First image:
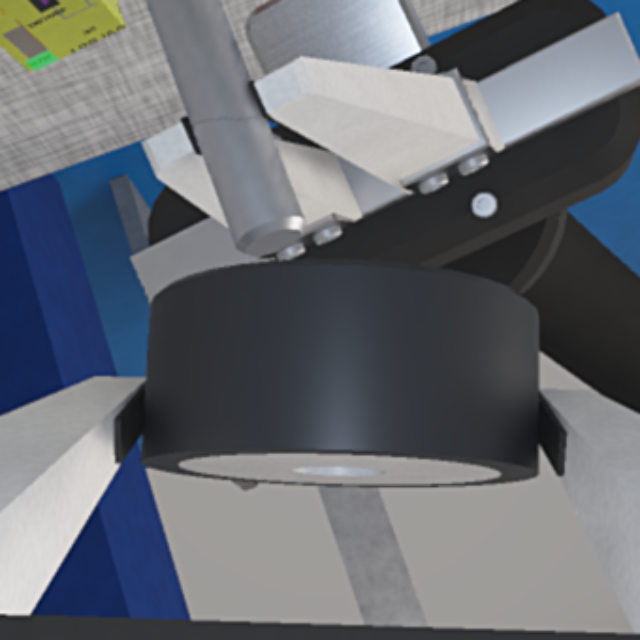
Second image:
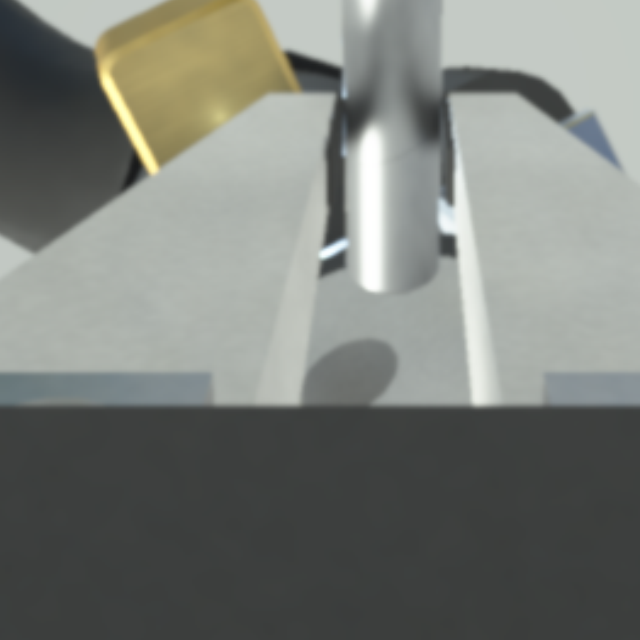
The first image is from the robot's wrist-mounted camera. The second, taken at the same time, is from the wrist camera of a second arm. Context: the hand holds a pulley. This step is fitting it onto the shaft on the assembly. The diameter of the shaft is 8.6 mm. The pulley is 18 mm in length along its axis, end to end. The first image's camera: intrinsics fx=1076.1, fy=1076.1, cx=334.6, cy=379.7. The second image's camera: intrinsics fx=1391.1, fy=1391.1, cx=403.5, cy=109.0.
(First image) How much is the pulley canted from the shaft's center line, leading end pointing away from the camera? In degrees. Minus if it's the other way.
-1
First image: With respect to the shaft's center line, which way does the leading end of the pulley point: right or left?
right
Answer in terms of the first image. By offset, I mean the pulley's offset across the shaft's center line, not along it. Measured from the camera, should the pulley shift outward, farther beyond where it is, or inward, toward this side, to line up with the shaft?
Inward
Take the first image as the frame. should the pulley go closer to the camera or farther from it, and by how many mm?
closer to the camera, 0.9 mm
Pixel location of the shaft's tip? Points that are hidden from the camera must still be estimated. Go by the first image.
(273, 242)
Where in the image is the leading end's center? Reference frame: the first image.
(344, 311)
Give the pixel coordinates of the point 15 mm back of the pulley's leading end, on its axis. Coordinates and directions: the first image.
(340, 442)
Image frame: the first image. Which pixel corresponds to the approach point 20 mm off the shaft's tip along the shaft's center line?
(333, 402)
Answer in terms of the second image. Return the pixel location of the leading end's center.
(348, 377)
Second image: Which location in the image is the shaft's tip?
(393, 274)
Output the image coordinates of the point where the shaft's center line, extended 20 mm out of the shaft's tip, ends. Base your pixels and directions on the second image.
(393, 441)
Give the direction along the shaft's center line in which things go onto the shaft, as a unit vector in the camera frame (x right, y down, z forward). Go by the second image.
[0.00, -0.89, -0.45]
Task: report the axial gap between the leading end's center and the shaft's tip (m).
0.0104 m
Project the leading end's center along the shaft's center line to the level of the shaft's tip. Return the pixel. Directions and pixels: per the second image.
(346, 287)
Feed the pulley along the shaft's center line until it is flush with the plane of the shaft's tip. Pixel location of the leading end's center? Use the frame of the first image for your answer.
(313, 230)
